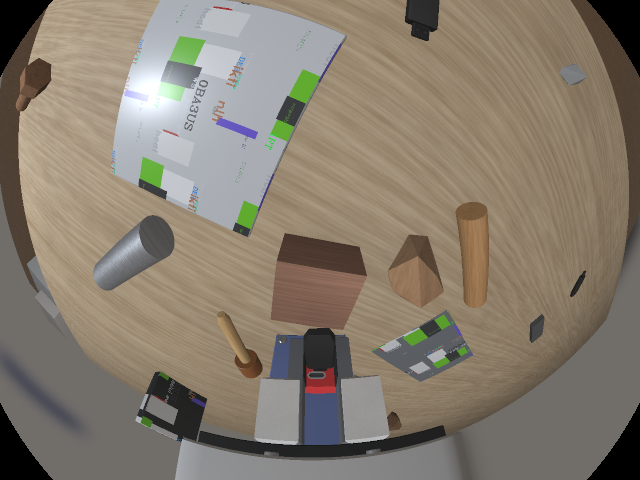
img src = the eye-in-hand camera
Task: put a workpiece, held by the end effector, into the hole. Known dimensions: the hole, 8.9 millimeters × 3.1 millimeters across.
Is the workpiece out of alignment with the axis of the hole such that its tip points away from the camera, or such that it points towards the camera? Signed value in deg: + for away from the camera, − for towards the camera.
3
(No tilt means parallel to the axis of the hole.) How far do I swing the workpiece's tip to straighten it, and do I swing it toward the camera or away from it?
3°, toward the camera
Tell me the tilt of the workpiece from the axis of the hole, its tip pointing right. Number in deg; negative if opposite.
-1
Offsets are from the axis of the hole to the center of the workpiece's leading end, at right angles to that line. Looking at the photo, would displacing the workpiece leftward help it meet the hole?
Yes
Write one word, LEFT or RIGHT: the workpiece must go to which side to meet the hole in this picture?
LEFT
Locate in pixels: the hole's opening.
(316, 375)
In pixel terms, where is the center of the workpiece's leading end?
(320, 369)
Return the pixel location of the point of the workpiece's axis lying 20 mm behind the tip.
(319, 354)
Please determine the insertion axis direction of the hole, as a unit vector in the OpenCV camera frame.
[0.03, 0.86, 0.50]
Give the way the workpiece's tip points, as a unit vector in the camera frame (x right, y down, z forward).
[0.01, 0.84, 0.55]
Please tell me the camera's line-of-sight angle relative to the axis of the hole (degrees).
25
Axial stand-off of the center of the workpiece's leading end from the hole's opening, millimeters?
7.0 mm
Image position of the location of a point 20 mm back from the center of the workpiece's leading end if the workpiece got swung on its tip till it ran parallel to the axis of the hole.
(319, 352)
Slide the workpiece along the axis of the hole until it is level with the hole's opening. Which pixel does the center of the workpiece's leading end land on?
(320, 374)
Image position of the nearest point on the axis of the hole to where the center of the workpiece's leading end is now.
(316, 370)
